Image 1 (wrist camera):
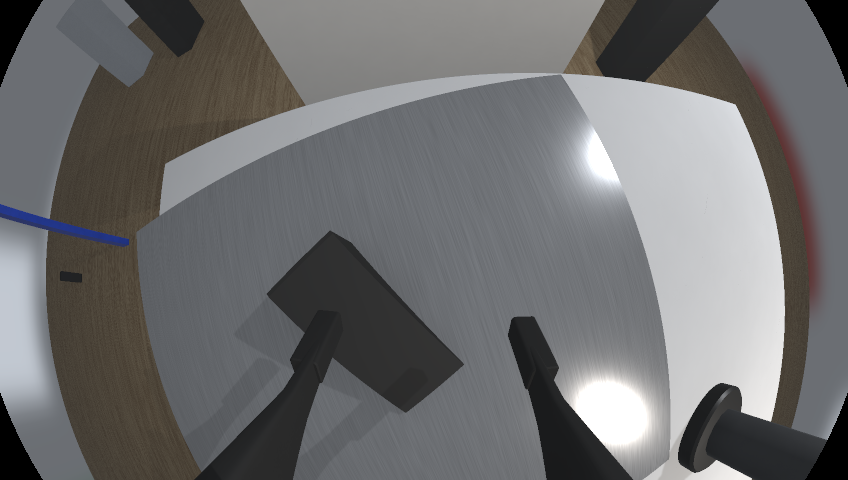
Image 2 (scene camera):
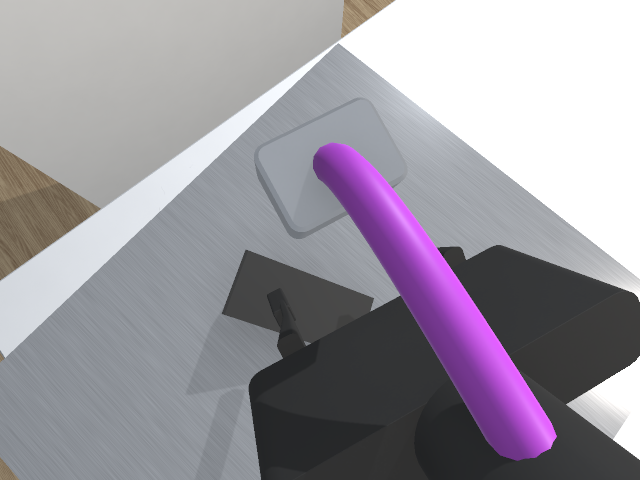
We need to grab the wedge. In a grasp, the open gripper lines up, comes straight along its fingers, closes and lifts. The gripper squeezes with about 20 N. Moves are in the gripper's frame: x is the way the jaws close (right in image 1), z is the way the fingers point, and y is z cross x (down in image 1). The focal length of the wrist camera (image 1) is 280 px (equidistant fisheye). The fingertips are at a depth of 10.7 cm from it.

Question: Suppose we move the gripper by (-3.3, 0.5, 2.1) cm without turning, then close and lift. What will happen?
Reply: A finger hits the wedge on the way in.

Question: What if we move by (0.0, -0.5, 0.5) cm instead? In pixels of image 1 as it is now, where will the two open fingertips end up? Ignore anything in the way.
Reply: (344, 305) and (508, 310)

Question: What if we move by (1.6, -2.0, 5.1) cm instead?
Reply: (394, 234) and (519, 237)

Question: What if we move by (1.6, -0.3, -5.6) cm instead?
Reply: (346, 448) and (602, 433)

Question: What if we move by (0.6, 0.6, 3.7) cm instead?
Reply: (372, 289) and (501, 293)
